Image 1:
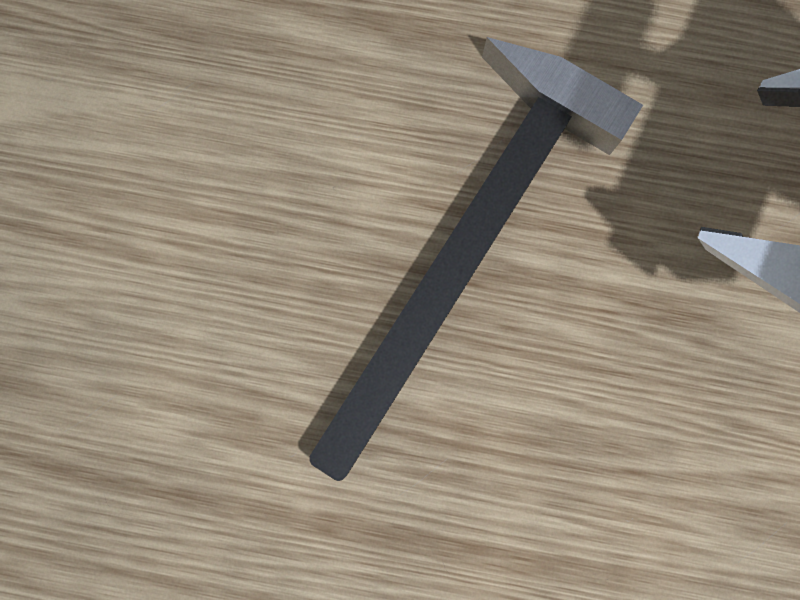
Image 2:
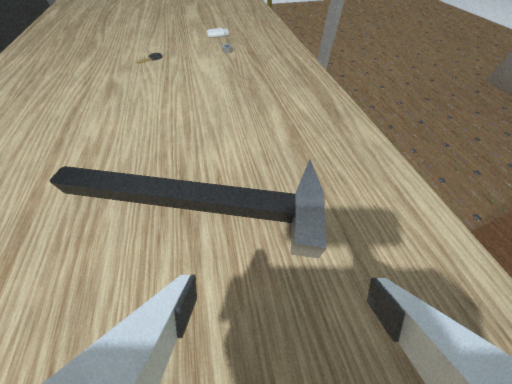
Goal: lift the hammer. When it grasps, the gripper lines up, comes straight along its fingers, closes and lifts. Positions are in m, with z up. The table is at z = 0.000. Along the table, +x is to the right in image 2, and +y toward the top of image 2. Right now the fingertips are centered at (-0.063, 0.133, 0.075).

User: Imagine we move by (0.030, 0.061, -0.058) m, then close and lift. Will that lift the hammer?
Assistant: Yes

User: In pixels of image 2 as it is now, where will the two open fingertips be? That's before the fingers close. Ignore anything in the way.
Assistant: (266, 215) and (349, 217)

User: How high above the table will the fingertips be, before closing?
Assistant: 0.017 m

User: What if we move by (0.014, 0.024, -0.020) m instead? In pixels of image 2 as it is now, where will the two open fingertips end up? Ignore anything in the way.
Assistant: (240, 243) and (363, 245)

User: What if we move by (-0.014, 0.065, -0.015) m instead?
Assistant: (197, 176) and (301, 177)
